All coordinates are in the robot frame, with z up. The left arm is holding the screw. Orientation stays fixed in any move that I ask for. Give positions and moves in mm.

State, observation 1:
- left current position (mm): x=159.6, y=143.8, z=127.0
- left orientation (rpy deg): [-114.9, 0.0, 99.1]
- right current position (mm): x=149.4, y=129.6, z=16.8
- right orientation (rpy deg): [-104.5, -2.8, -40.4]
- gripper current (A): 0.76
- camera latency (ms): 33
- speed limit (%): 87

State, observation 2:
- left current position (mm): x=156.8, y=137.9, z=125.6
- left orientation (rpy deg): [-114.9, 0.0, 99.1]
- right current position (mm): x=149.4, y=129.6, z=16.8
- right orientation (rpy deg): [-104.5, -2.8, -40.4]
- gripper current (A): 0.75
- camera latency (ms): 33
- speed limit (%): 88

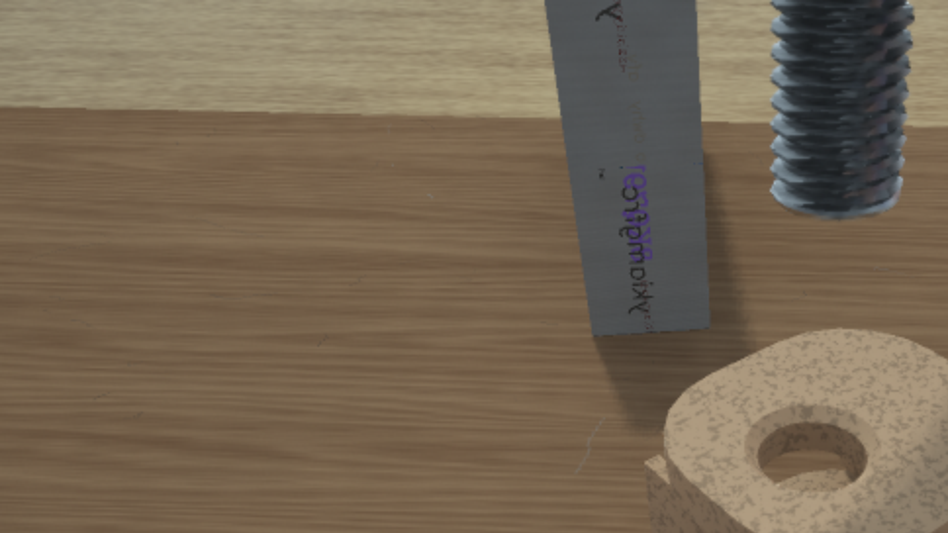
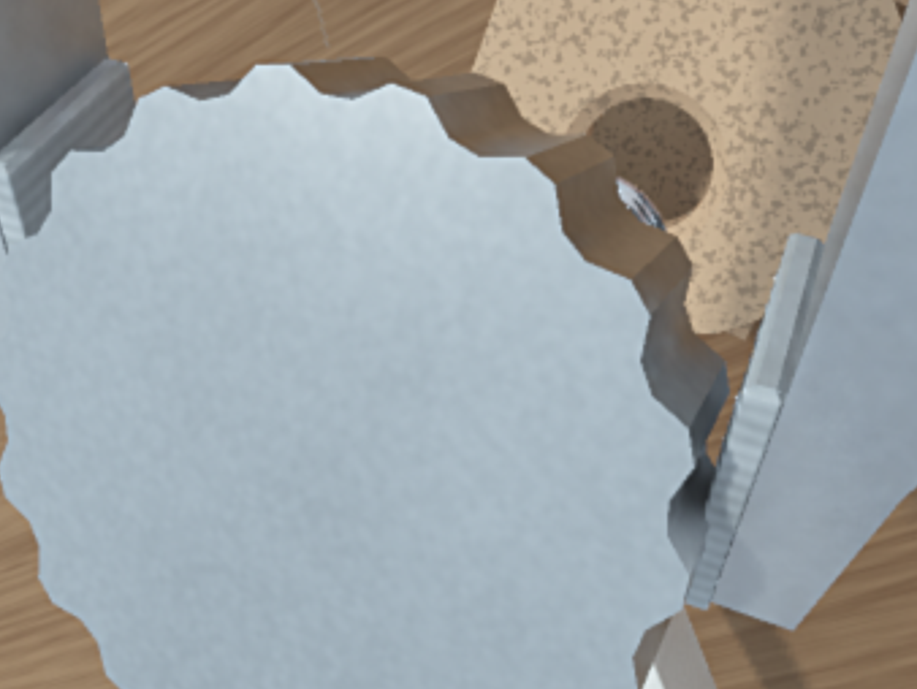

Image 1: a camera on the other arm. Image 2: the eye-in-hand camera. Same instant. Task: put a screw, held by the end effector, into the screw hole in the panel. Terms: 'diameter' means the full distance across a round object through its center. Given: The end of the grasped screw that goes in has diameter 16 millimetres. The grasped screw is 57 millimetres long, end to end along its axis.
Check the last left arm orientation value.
[-114.9, 0.0, 99.1]
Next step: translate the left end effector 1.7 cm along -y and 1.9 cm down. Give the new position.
x=156.8, y=120.9, z=106.6
